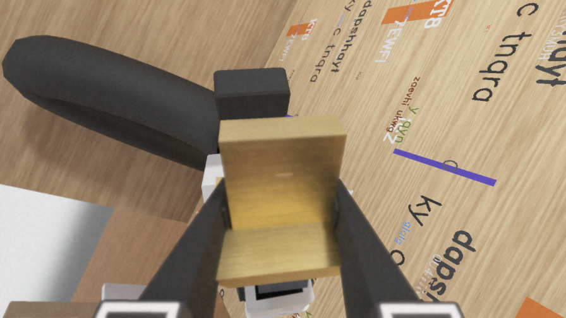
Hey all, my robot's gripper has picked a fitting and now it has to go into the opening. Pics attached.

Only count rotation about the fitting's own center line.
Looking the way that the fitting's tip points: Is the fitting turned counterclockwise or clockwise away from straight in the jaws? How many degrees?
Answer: Counterclockwise, 7°
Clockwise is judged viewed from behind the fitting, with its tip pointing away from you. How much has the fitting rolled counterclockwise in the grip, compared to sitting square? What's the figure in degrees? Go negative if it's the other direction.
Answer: +7
